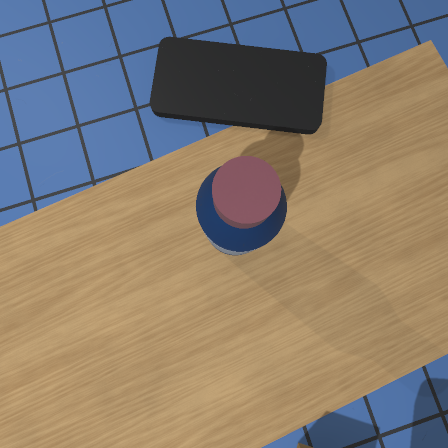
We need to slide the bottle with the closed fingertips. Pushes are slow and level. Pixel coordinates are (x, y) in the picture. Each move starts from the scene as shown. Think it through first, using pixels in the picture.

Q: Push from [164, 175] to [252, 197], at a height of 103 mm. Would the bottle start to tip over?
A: Center of mass: [238, 214]
The push is 103 mm up, and the edge of the base is 23 mm past the center of mass.
Tipping takes table friction over about 0.2, and most tables have more.
Answer: Yes.

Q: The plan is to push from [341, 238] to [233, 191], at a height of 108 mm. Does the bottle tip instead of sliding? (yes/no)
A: Center of mass: [238, 214]
The push is 108 mm up, and the edge of the base is 23 mm past the center of mass.
Tipping takes table friction over about 0.2, and most tables have more.
Answer: yes
